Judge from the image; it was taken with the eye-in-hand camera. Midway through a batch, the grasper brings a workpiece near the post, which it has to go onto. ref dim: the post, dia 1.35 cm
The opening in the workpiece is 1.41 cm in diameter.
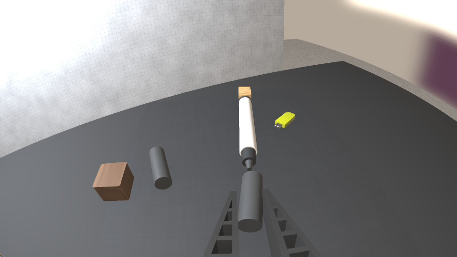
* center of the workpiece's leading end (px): x=252, y=178
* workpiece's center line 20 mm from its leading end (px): x=251, y=196
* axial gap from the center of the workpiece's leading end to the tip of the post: 11.1 mm
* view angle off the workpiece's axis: 43°
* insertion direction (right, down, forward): [0.04, -0.58, 0.81]
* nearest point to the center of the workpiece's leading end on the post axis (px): x=250, y=179
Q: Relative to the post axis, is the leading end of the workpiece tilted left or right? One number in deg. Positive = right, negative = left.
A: 5
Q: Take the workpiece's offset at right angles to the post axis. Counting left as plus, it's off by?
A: -2.1 mm
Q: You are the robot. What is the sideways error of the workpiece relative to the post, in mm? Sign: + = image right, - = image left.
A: +2.1 mm
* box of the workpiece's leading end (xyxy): [242, 170, 262, 185]
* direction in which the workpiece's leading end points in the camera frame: [0.13, -0.49, 0.86]
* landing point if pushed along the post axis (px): x=251, y=168
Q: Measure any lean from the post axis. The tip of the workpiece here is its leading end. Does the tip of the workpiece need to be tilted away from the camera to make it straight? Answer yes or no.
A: no
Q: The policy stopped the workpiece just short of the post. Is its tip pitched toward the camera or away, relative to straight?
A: Its tip is pitched away from the camera.
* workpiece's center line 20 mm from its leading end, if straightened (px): x=253, y=198
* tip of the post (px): x=249, y=169
